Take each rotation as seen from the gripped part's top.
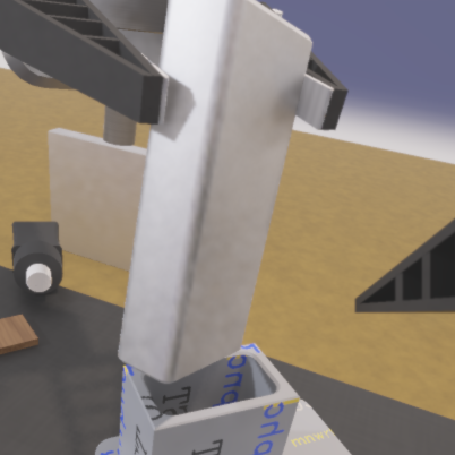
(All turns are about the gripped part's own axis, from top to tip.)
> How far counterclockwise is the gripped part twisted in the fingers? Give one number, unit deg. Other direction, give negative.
31
